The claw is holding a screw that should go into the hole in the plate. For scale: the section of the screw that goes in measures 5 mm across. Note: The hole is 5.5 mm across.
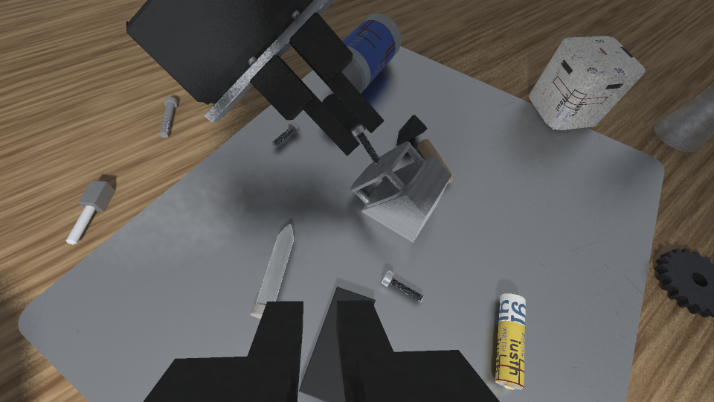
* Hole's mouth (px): (381, 166)
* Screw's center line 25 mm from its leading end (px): (357, 129)
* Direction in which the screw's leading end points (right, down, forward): [0.53, 0.79, 0.31]
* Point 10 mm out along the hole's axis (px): (371, 154)
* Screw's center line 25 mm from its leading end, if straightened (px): (351, 133)
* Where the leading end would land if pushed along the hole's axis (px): (381, 166)
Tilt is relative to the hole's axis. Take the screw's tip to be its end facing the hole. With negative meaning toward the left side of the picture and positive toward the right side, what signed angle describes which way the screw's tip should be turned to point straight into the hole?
+10°
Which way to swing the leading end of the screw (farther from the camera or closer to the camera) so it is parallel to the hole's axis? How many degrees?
Unclear from this view: probably between 29° closer and 0°. I'd look again from closer, or from another side.
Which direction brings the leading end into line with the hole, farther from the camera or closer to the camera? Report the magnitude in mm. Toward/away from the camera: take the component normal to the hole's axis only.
Hard to tell from this view: probably between 5.0 mm closer and 9.0 mm farther. I'd look again from closer, or from another side.
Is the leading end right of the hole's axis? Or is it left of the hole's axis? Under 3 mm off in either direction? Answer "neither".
neither
